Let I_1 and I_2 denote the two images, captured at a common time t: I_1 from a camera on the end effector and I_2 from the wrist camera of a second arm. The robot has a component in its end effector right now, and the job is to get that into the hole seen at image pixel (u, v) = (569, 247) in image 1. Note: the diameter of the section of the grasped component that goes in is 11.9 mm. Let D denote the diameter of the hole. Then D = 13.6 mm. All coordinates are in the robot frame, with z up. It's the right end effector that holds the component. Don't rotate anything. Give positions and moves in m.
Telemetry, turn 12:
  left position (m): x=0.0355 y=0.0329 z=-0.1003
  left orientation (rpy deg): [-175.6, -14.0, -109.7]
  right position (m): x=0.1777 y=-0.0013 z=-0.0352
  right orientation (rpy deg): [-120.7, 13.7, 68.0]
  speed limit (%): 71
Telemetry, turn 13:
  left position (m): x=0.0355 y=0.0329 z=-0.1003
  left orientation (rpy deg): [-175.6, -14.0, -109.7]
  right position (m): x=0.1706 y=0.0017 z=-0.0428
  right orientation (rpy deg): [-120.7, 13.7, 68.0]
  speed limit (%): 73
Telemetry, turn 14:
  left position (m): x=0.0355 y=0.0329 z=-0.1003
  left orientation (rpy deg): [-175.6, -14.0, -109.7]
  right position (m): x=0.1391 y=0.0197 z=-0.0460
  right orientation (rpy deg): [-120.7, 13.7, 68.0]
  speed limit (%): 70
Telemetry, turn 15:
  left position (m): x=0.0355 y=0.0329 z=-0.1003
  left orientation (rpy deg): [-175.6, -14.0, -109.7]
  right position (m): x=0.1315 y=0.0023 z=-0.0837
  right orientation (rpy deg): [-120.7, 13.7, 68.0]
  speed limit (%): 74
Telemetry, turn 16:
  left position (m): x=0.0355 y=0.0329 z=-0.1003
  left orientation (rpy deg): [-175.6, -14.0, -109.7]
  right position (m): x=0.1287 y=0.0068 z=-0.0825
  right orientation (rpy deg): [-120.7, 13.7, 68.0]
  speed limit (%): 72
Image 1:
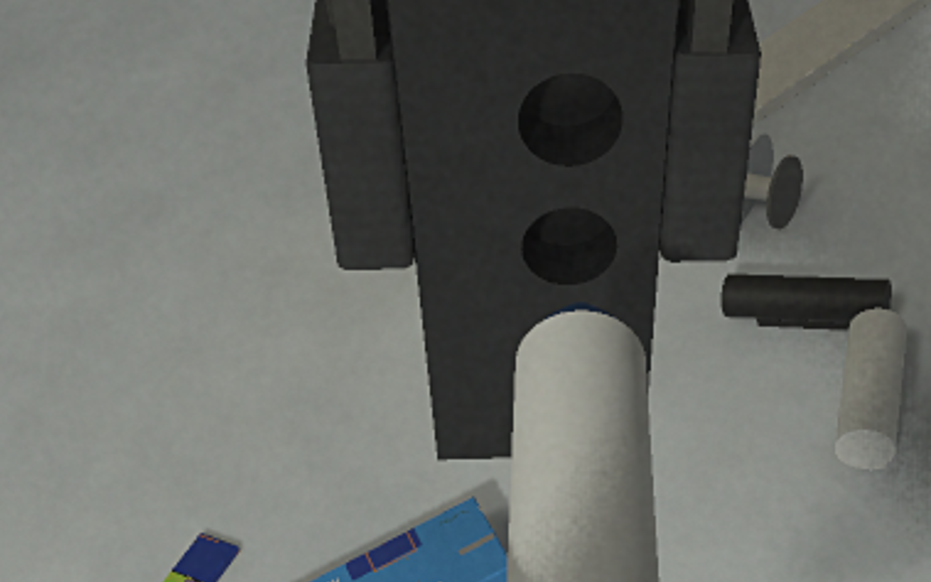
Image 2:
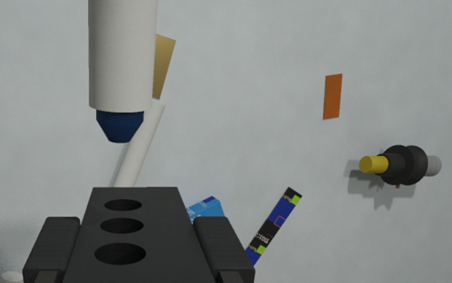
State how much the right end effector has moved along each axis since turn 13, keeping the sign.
x=-0.0419 y=0.0051 z=-0.0397
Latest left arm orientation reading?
[-175.6, -14.0, -109.7]
